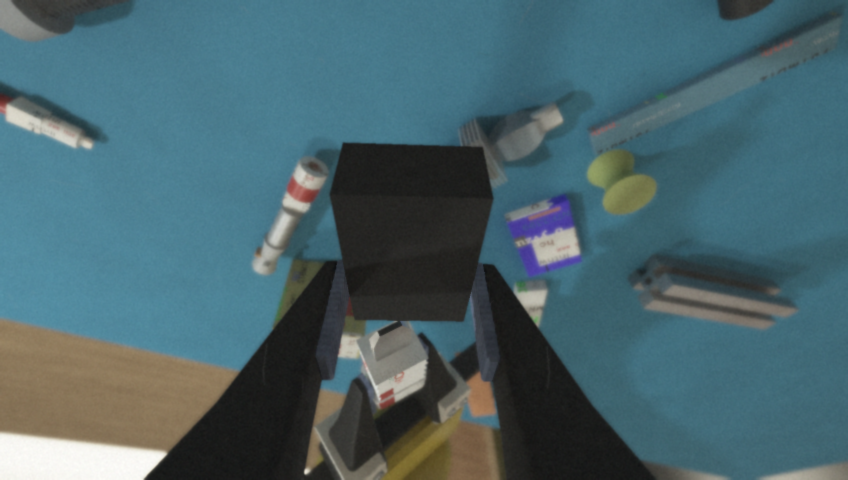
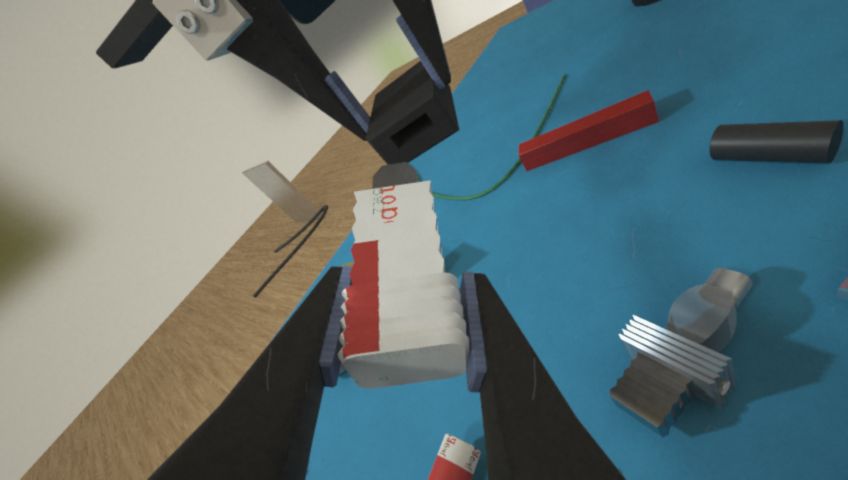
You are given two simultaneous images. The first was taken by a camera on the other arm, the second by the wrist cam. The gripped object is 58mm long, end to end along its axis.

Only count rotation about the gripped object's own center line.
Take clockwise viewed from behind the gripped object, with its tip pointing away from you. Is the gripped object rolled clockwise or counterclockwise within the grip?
counterclockwise
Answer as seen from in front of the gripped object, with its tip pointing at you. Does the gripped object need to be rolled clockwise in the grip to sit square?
no
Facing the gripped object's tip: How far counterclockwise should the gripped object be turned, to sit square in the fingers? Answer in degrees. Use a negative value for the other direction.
10
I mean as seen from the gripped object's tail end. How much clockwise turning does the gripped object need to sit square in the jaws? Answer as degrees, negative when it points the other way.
10
